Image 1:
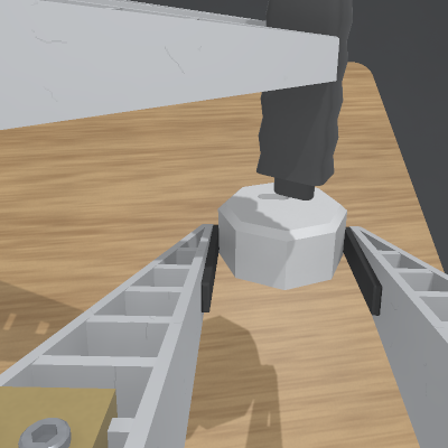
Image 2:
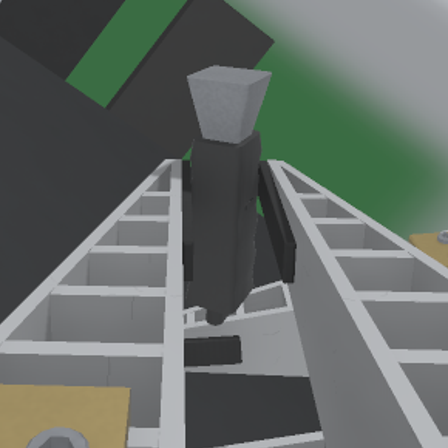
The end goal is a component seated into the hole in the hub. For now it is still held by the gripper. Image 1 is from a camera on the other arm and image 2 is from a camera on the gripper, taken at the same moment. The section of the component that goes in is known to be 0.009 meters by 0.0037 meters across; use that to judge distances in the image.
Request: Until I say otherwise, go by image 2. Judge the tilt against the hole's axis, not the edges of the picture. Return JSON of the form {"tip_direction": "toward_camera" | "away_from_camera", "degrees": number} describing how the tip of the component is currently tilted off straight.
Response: {"tip_direction": "toward_camera", "degrees": 2.0}

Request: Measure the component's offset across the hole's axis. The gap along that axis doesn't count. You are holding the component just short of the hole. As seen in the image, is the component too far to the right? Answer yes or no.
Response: Yes

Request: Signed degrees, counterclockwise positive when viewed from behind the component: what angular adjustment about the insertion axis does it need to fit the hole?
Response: +25.9

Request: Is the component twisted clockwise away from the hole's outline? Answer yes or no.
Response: Yes

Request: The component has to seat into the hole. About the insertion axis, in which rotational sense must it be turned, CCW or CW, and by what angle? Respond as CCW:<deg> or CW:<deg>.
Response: CCW:25.9

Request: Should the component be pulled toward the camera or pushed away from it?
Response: pulled

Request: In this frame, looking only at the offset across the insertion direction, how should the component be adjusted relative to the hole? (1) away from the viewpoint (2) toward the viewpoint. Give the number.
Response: 2

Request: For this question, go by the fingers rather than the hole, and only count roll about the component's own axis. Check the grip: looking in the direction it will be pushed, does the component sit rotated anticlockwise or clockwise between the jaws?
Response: It sits rotated clockwise between the jaws.

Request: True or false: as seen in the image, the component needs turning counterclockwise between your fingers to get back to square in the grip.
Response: True

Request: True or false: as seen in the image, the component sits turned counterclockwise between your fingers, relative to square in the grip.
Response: False
